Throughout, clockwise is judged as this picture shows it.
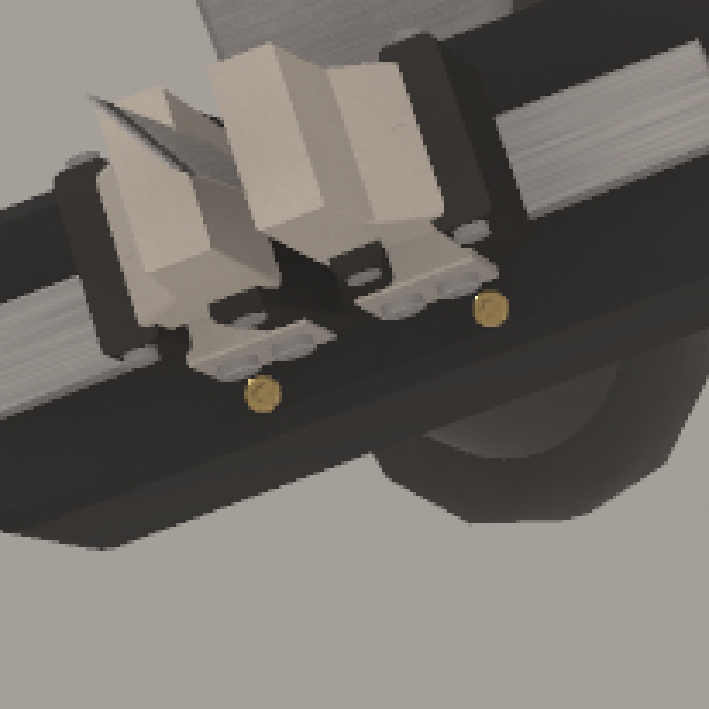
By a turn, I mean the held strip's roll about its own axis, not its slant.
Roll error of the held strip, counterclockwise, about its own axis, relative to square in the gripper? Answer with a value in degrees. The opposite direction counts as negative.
31

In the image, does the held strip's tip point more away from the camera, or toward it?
Toward

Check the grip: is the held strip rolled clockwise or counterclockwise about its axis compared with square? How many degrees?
Counterclockwise, 31 deg
